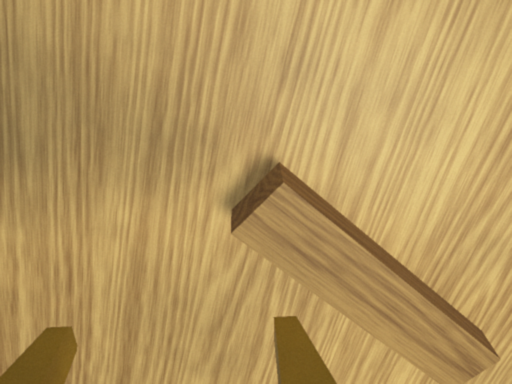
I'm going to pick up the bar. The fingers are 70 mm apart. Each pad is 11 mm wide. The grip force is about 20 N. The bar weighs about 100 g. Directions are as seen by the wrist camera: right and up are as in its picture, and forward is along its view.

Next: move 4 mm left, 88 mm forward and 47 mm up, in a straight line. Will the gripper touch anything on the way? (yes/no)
yes

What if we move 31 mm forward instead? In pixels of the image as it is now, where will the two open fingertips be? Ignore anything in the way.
(105, 311) and (270, 303)

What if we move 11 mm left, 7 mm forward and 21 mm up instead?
(51, 272) and (242, 264)
